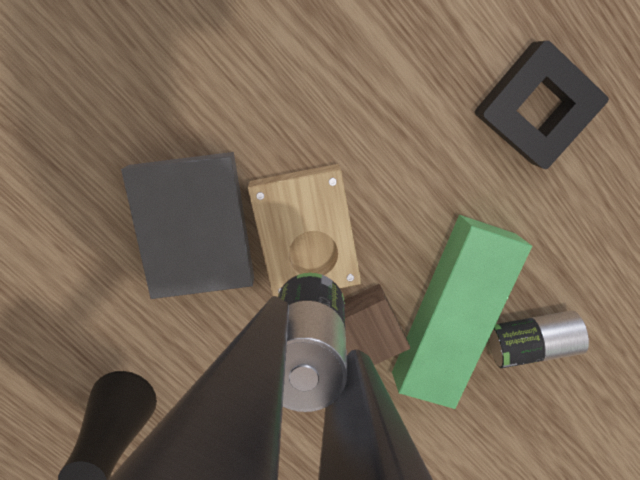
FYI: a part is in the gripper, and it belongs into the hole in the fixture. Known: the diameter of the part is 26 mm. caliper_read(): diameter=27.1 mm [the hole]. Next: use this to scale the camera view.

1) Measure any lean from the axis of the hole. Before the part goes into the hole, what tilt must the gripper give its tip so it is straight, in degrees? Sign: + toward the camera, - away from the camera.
-2°
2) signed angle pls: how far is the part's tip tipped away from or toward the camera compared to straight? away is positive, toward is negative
-2°
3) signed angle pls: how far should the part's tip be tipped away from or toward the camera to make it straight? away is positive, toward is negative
+2°
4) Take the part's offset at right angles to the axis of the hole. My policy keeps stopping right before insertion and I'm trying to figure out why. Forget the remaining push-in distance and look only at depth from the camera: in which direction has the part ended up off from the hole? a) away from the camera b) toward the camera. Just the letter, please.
b
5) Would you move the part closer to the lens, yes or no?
No
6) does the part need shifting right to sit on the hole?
yes
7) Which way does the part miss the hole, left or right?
left
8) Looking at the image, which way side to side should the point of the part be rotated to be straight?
Left
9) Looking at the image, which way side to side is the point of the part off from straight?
Right
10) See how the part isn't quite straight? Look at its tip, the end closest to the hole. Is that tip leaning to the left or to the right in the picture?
Right
